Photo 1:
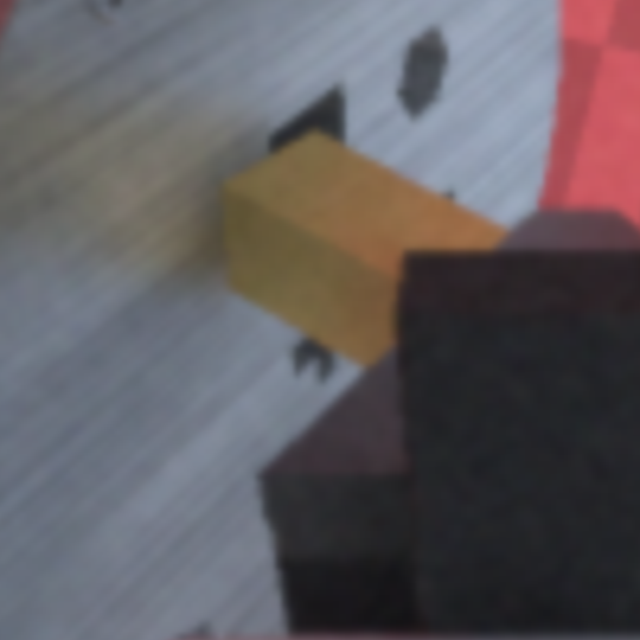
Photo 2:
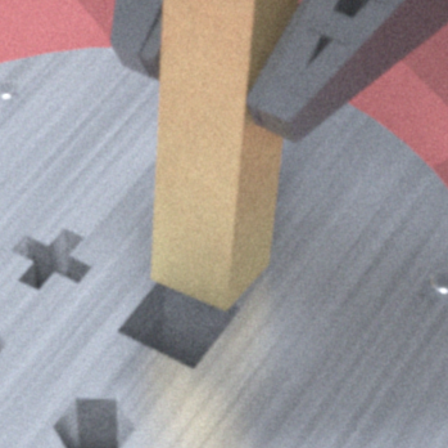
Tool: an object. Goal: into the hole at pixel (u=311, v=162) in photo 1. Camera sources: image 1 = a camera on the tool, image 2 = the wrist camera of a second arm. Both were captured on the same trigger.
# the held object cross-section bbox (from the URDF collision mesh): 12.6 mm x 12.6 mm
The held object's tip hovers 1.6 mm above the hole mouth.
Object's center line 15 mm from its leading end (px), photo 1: (386, 272)
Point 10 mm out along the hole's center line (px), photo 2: (179, 274)
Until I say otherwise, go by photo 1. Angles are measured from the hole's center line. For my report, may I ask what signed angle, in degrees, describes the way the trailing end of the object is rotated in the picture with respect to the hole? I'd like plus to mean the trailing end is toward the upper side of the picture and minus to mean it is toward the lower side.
-8°
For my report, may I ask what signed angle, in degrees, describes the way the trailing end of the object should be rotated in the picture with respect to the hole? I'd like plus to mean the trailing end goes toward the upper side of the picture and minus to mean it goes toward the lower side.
+8°
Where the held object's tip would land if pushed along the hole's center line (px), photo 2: (209, 278)
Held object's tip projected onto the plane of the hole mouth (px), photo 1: (258, 205)
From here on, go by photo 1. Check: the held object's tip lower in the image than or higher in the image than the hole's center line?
Lower
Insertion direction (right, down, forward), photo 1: [-0.89, -0.29, 0.34]
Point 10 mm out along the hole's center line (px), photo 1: (394, 188)
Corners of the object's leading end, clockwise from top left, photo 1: (220, 183), (315, 130), (317, 234), (228, 289)
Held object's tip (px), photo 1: (271, 210)
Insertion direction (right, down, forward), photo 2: [0.04, 0.59, 0.80]
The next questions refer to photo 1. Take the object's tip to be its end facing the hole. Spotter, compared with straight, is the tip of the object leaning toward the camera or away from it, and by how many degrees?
Away from the camera, 5°
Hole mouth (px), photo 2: (178, 320)
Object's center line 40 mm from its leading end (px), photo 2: (229, 28)
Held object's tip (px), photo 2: (210, 271)
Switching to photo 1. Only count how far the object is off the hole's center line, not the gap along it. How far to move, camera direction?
7.0 mm away from the camera.
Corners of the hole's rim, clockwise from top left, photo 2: (164, 272), (240, 308), (194, 369), (116, 331)
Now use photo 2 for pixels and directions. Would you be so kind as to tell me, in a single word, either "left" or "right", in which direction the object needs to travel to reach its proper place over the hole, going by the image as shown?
left
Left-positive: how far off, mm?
-4.3 mm
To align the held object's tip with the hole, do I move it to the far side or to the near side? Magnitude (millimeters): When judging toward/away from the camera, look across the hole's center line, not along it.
Near side, 8.0 mm
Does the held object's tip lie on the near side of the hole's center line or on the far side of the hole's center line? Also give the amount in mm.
Far side, 8.0 mm
